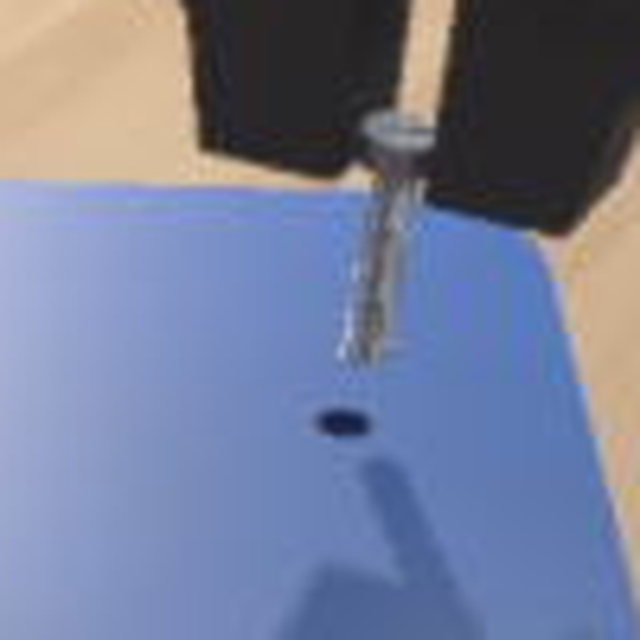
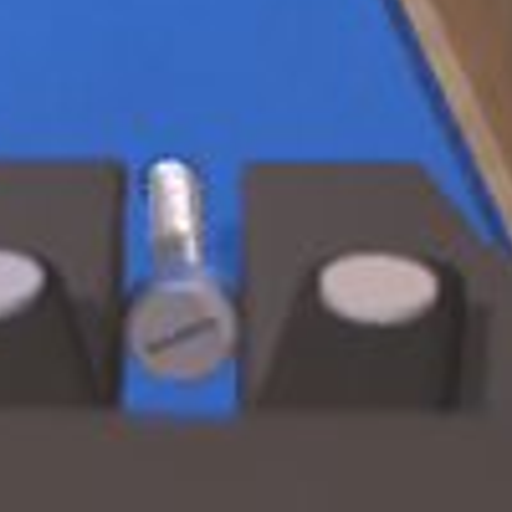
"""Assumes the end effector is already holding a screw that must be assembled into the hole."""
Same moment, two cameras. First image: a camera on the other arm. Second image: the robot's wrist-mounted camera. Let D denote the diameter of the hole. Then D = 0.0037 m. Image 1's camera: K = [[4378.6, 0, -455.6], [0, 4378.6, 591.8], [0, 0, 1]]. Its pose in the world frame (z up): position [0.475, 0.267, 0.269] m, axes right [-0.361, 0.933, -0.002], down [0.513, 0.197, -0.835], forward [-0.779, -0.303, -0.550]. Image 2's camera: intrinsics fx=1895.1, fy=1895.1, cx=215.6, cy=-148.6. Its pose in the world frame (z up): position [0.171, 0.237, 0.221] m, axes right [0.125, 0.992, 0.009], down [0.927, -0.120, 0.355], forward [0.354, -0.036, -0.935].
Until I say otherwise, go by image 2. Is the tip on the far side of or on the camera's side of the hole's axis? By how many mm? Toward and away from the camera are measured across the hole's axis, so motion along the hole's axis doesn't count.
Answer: 2.4 mm to the camera's side

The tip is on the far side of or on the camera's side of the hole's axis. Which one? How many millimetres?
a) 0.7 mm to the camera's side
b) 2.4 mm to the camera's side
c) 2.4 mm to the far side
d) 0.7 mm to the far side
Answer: b
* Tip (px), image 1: (364, 355)
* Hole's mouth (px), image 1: (343, 423)
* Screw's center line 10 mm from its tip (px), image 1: (389, 217)
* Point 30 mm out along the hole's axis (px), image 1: (392, 4)
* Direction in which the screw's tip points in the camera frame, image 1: [-0.06, 0.85, 0.52]
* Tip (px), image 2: (172, 183)
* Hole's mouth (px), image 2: (171, 183)
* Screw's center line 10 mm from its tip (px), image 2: (177, 271)
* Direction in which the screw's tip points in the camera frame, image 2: [-0.05, -0.30, 0.95]
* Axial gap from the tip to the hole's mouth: 4.0 mm
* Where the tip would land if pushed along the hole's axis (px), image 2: (173, 149)
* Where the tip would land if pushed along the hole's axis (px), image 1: (357, 407)
